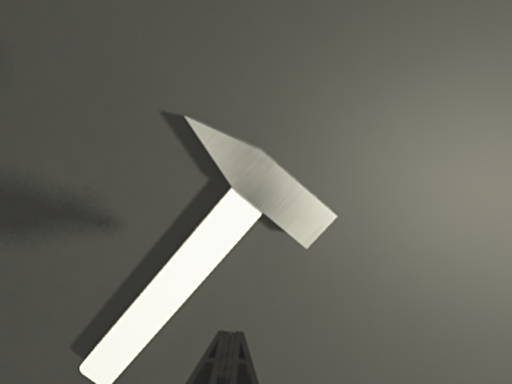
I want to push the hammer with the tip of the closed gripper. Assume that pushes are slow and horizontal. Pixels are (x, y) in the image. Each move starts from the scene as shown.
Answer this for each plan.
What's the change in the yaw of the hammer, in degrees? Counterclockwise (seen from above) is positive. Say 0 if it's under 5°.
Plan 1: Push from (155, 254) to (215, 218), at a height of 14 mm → 13
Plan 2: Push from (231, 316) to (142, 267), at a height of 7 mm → -23
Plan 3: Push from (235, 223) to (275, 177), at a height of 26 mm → 0
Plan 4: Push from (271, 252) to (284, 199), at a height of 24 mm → 18
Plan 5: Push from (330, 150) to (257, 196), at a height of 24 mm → 0
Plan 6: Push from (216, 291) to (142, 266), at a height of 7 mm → -23
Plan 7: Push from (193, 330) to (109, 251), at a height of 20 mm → -32
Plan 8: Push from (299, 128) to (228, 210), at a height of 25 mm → 37
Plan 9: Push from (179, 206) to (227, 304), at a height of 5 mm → 36
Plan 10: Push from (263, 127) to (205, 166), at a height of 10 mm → 28
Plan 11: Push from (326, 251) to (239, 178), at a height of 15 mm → 0
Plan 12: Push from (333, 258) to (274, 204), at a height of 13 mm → 0
